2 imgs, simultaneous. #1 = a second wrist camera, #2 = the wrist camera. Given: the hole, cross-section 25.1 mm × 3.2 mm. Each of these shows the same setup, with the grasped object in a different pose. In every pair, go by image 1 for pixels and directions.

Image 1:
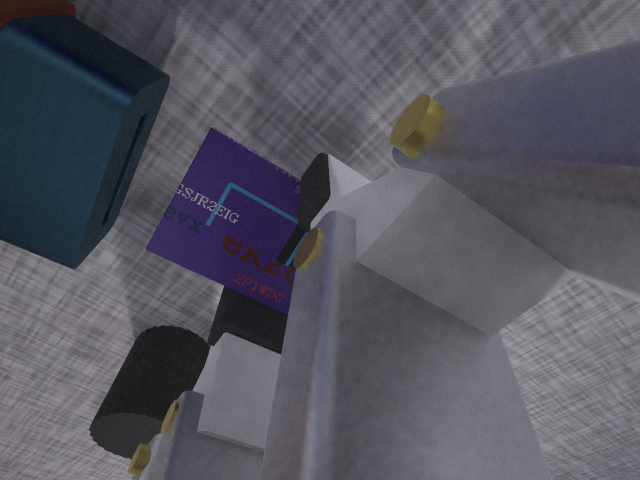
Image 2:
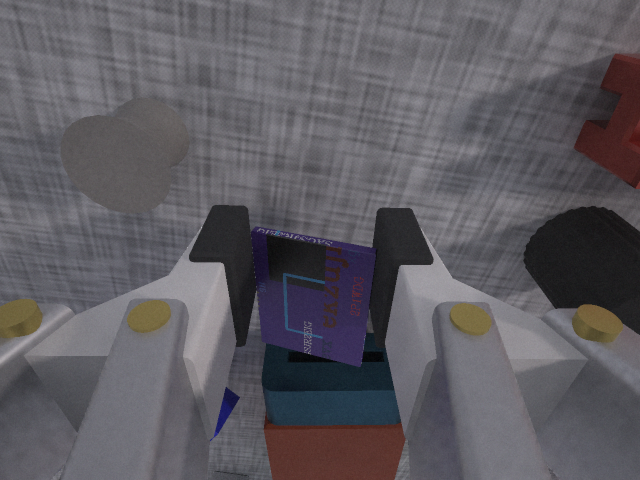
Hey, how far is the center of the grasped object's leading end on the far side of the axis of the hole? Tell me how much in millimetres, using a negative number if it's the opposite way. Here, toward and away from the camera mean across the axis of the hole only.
-9
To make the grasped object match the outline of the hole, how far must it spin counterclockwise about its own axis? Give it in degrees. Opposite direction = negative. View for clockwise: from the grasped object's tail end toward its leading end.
17
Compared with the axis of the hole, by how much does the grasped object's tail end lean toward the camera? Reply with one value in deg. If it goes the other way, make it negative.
-1
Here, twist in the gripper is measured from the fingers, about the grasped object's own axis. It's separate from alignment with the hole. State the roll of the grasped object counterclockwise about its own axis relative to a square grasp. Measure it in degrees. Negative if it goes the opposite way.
-17
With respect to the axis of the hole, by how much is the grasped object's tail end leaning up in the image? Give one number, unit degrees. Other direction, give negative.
-1
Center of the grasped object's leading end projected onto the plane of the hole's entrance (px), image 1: (118, 158)

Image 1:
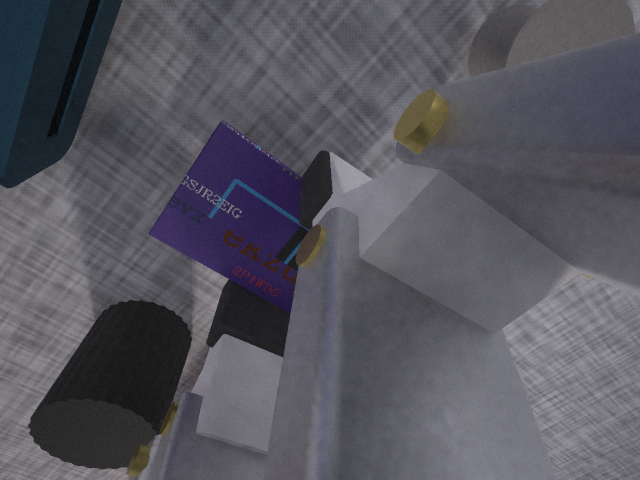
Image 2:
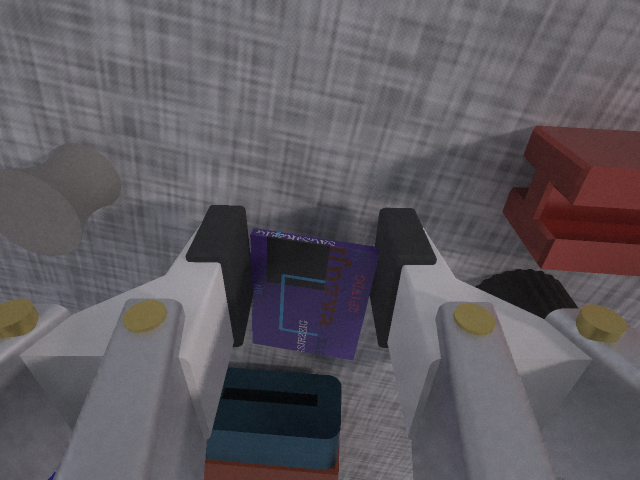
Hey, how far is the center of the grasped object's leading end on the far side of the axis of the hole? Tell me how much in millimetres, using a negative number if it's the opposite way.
4
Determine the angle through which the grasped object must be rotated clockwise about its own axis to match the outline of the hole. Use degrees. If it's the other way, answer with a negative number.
-3
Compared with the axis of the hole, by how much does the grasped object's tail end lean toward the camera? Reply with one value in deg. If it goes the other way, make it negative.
-1
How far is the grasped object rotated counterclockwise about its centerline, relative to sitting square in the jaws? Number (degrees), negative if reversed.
-8
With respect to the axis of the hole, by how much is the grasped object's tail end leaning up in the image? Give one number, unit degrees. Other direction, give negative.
-4
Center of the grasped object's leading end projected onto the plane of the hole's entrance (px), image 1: (63, 114)

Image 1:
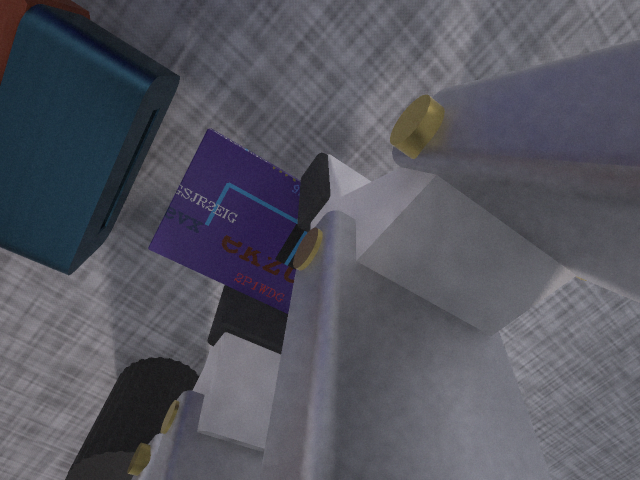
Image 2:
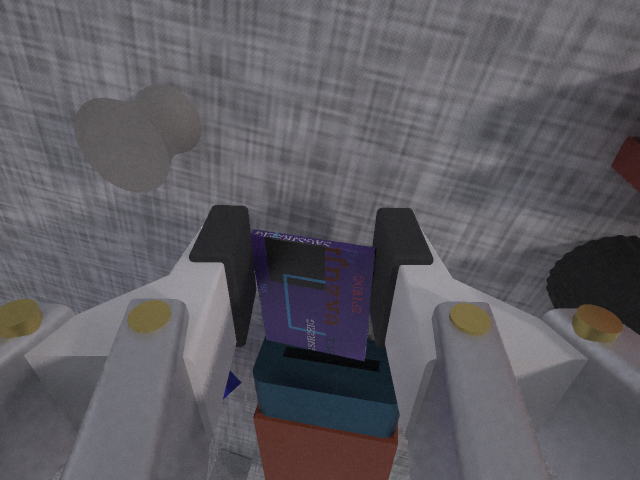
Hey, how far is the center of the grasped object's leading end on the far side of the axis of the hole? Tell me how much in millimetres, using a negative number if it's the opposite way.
-5
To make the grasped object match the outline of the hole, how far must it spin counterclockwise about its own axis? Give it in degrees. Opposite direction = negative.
5
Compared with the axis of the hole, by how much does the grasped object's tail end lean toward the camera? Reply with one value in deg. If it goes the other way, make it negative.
2
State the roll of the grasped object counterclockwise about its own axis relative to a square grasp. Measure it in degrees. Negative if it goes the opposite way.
-15
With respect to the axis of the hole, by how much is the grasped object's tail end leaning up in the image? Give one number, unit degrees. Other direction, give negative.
0
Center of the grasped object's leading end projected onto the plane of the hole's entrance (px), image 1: (125, 162)
